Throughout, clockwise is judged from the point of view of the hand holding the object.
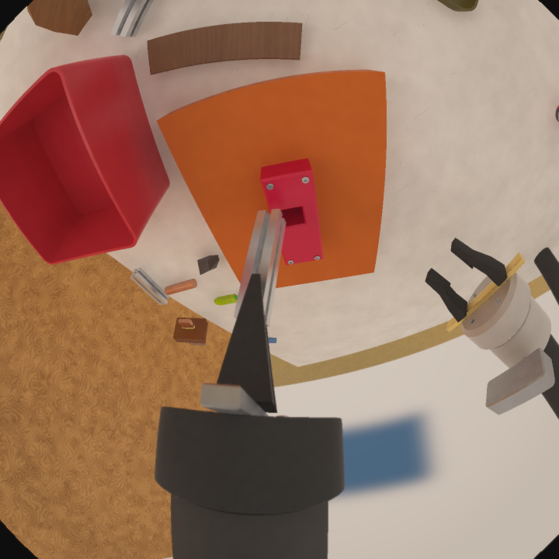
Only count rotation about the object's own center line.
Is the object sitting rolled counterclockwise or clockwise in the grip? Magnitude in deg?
13 degrees counterclockwise
